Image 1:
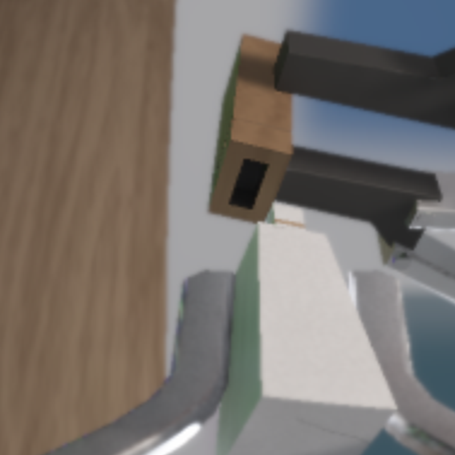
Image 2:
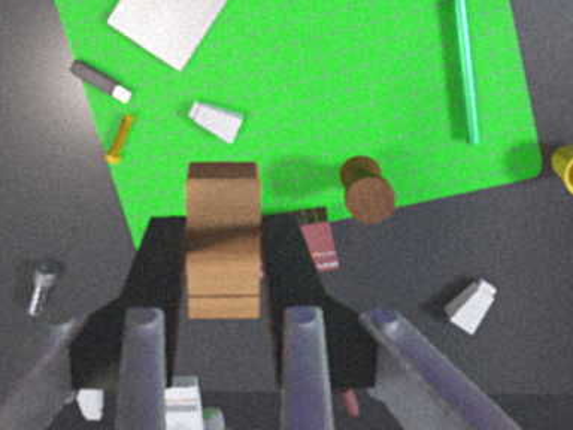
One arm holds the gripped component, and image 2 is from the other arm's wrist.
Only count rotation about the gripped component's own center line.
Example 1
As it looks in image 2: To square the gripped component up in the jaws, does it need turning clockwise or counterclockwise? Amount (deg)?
clockwise, 20 deg

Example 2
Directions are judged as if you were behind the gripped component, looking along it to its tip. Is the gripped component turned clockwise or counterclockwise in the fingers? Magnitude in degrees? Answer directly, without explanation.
clockwise, 20 deg

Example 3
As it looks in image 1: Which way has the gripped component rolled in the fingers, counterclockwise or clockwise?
clockwise
